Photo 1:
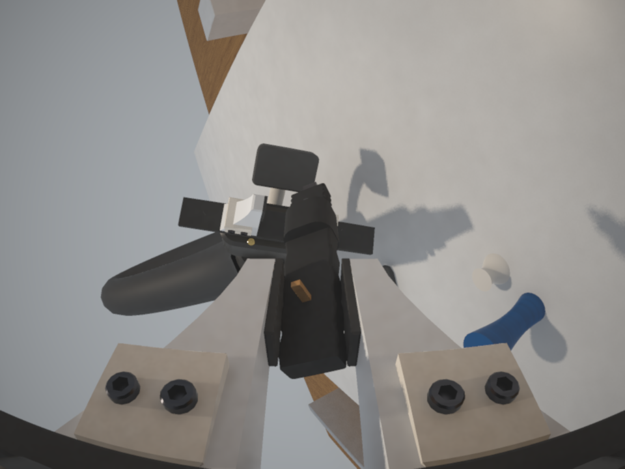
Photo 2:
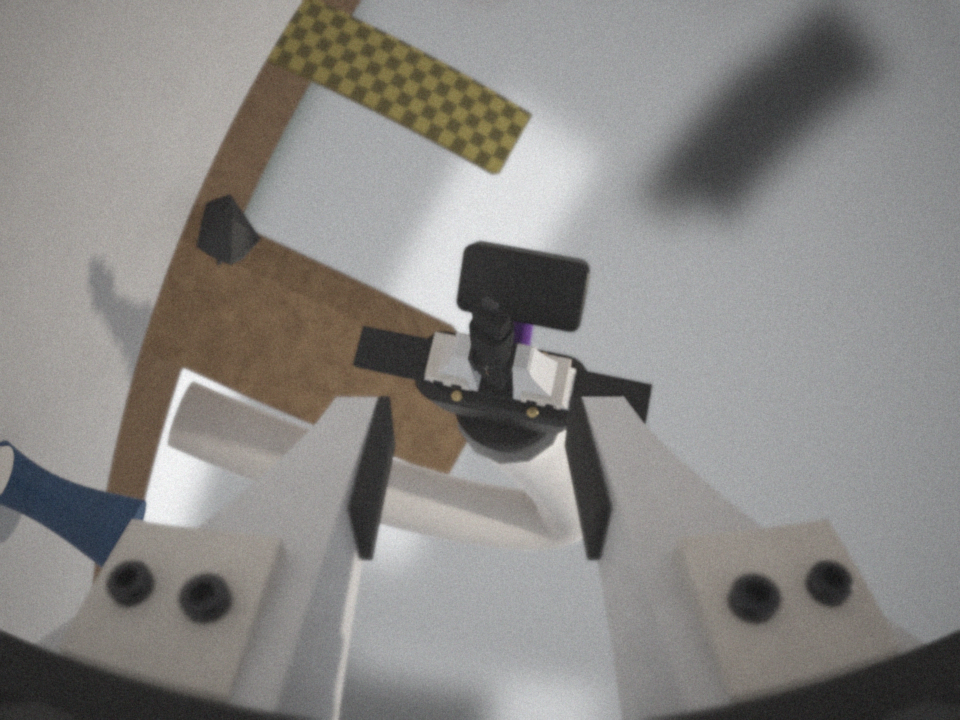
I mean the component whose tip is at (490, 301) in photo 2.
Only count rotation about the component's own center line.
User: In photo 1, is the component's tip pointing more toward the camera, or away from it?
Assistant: away
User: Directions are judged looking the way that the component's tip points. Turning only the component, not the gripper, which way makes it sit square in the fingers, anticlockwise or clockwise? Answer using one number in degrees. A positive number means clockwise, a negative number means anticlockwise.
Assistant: 24
